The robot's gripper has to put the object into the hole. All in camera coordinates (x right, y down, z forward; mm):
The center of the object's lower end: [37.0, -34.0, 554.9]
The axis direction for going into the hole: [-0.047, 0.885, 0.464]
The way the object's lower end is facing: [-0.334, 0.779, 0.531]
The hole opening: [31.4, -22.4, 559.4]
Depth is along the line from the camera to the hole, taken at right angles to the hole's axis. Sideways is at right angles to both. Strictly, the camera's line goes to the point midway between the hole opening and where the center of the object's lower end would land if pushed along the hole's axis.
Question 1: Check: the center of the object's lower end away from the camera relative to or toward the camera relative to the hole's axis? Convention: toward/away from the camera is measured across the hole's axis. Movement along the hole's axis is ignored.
Away
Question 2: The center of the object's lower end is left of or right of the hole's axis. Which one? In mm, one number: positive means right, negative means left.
4.9
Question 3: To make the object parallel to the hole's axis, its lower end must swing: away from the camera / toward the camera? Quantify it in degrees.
Toward, 5 degrees
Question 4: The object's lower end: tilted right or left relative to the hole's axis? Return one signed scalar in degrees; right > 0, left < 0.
-17
